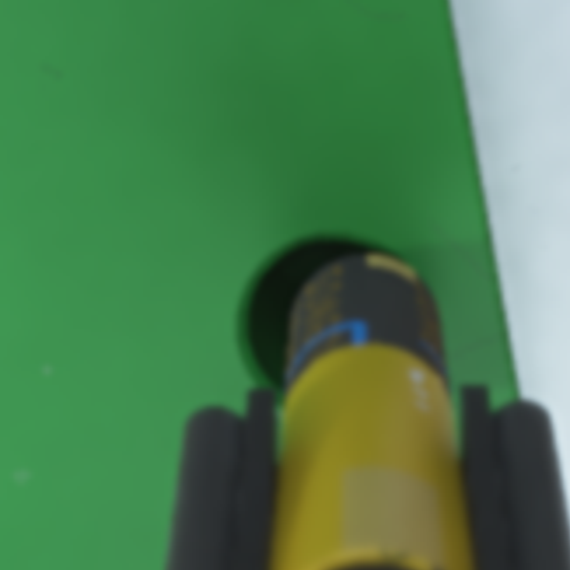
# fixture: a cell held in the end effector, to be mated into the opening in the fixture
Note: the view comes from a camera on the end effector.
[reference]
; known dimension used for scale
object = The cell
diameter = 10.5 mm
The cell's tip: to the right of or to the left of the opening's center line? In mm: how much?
2.3 mm right
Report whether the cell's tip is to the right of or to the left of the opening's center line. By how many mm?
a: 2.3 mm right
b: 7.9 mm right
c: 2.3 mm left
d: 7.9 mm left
a
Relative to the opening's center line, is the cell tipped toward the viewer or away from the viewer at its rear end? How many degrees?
1 deg away
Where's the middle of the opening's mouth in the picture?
(333, 327)
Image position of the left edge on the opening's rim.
(245, 327)
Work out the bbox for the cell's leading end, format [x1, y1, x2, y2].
[294, 255, 438, 396]
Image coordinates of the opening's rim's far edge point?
(333, 413)
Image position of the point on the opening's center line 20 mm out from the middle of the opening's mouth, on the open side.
(330, 444)
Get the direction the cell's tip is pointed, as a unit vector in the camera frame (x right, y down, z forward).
[0.00, -0.08, 1.00]
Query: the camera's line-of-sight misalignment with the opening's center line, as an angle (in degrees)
20
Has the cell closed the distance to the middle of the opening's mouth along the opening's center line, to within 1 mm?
Yes
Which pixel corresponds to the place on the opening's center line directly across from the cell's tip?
(333, 328)
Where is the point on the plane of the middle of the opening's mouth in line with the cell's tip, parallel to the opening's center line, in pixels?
(366, 325)
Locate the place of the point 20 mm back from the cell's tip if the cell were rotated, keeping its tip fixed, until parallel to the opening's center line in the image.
(368, 443)
